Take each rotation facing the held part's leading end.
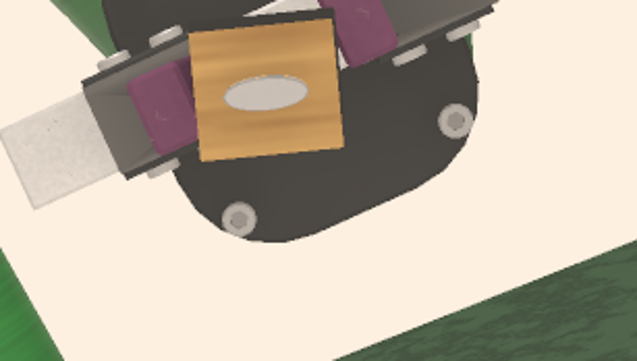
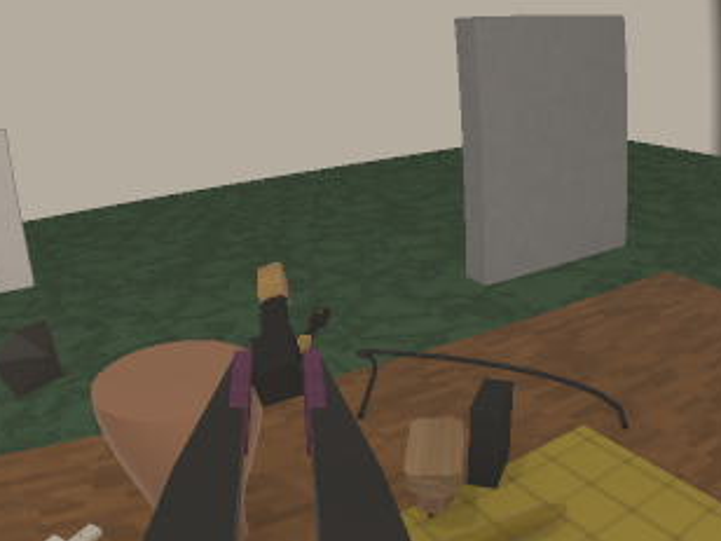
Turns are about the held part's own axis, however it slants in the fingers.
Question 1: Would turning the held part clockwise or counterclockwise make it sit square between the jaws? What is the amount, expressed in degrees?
Counterclockwise, 19.0°
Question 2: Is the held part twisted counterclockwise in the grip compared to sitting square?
No
